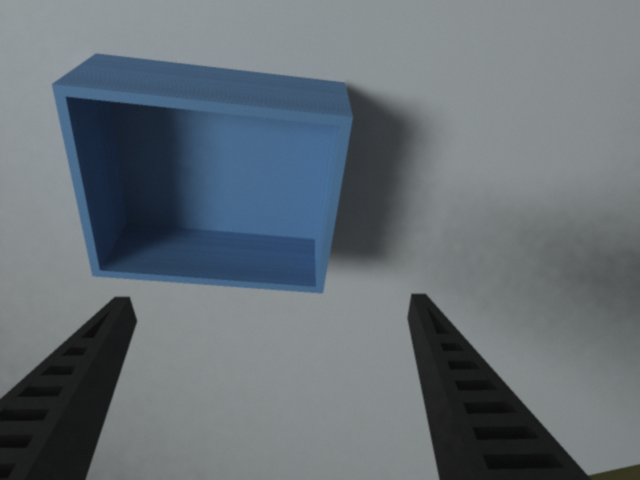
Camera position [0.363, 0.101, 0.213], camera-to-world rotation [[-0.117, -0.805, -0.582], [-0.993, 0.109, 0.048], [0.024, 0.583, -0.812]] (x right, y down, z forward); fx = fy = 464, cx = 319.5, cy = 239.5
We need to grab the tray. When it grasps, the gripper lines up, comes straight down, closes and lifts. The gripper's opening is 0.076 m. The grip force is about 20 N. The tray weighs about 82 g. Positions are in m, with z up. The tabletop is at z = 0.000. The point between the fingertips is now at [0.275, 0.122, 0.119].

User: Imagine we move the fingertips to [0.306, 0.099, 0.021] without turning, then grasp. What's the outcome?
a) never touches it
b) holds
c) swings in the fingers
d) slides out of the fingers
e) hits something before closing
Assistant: e

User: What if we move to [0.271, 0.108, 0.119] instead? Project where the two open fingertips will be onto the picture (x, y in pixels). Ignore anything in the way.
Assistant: [189, 313] and [461, 310]

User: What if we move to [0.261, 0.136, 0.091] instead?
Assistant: [134, 284] and [355, 282]

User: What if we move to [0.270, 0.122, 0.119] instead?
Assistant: [140, 322] and [409, 319]

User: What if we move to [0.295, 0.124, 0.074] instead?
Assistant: [148, 168] and [380, 167]
